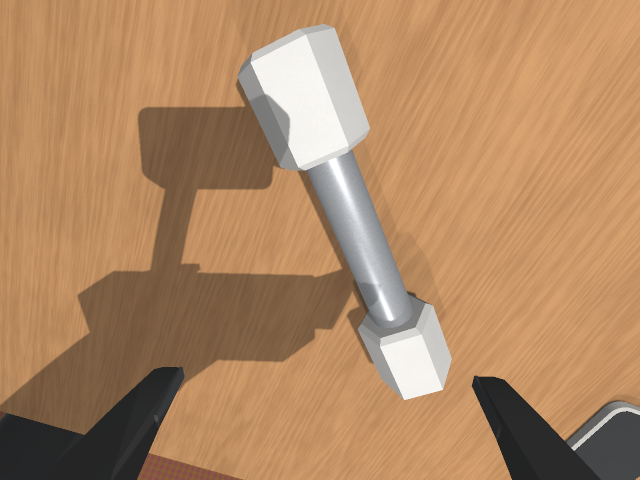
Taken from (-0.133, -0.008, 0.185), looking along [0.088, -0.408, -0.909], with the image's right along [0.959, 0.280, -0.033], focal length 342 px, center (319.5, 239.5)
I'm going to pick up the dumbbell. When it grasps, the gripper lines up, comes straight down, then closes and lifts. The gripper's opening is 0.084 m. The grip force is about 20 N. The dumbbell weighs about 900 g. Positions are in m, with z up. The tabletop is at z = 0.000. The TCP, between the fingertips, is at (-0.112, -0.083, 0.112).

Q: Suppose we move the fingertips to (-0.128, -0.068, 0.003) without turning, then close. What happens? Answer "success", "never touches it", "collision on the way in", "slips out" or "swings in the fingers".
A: swings in the fingers

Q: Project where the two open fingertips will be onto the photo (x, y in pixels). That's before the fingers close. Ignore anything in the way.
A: (234, 198) and (385, 201)

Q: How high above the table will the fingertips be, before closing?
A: 0.003 m

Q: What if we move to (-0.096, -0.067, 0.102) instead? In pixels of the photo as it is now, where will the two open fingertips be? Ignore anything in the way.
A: (253, 324) and (533, 331)

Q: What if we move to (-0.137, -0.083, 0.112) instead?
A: (98, 352) and (391, 361)

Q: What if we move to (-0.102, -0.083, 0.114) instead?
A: (214, 386) and (508, 395)

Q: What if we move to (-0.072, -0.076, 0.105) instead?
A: (322, 370) and (594, 378)
